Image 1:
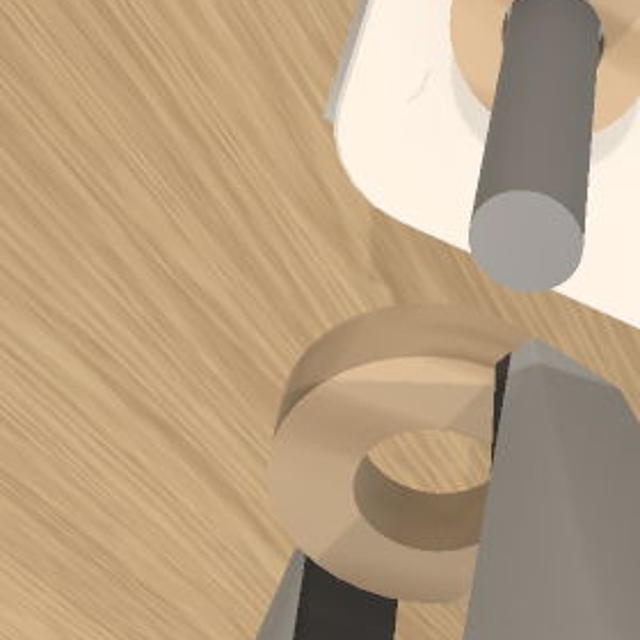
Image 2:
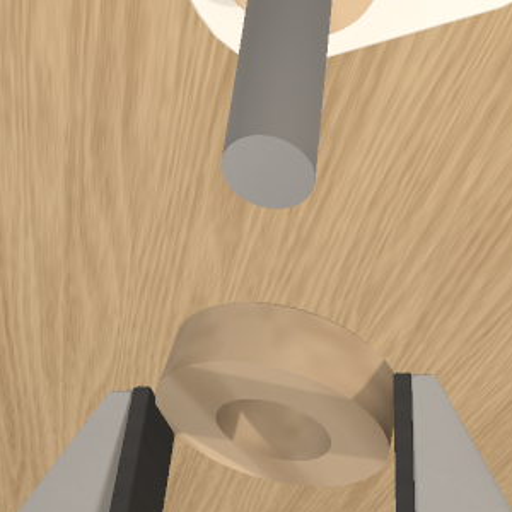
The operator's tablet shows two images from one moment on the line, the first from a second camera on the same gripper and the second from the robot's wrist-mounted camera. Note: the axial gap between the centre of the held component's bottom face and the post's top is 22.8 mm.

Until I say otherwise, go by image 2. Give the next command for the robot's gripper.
Tilt the held component's rear end 8.1° right, pivoting on its leading end. Shift the held component 4.2 mm left and 1.9 mm to the near side. Then guide it straight on.
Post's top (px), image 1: (526, 243)
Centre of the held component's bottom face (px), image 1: (438, 435)
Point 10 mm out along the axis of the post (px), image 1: (516, 317)
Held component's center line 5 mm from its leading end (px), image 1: (435, 481)
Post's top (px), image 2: (268, 174)
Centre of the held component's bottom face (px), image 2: (289, 375)
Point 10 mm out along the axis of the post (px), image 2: (259, 249)
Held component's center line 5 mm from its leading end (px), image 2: (277, 419)
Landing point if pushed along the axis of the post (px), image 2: (306, 195)
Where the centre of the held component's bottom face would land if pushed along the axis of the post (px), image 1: (472, 248)
